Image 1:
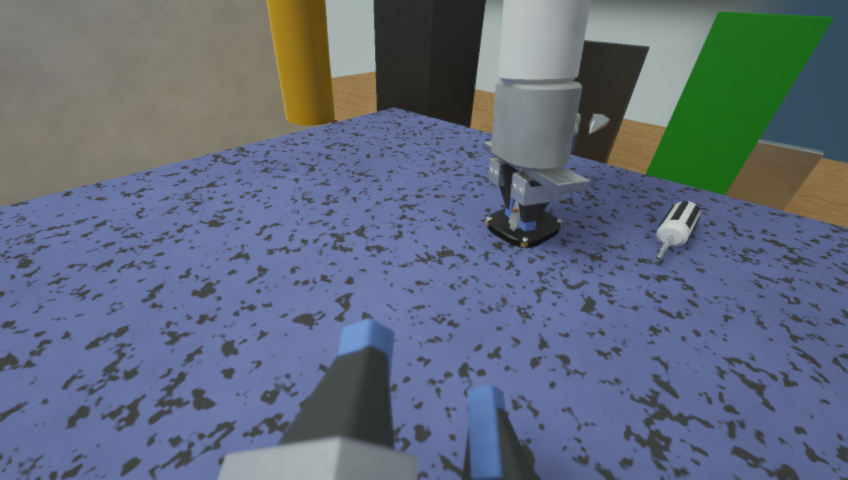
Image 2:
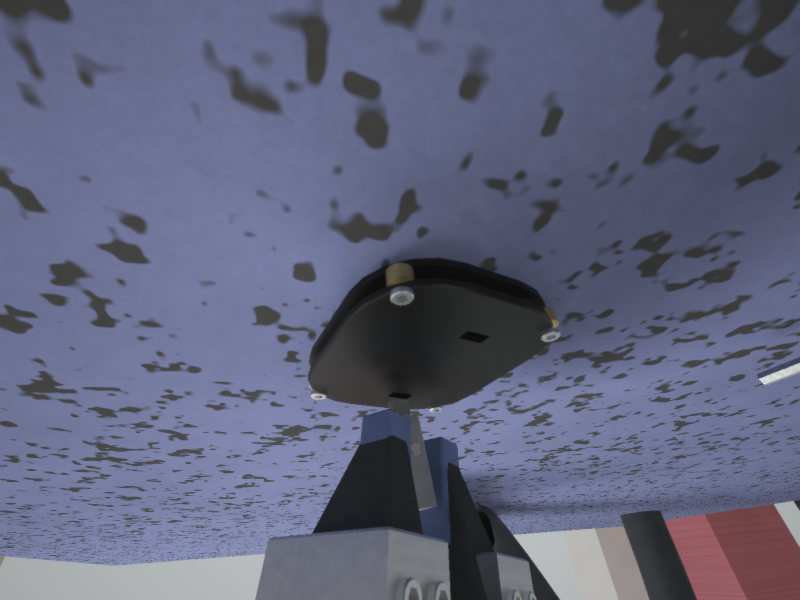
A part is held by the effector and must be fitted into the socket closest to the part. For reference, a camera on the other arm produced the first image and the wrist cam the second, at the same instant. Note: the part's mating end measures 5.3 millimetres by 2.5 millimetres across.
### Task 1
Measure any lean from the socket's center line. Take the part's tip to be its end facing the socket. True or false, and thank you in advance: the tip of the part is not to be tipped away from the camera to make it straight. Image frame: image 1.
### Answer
True

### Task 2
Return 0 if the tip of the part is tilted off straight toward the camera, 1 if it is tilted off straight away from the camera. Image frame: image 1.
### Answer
1

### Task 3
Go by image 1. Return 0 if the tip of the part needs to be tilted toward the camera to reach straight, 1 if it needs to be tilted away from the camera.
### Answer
0

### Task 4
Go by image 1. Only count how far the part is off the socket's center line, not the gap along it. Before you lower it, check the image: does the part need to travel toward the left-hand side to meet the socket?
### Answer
No

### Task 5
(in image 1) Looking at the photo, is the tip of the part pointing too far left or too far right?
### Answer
It's pointing too far left.

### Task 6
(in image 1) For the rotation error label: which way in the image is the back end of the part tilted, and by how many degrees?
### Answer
Right, 6°

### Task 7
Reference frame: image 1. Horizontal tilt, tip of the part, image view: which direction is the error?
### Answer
Left

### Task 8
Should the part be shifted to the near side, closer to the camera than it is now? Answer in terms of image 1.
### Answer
No

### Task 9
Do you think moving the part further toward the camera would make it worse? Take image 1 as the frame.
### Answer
Yes
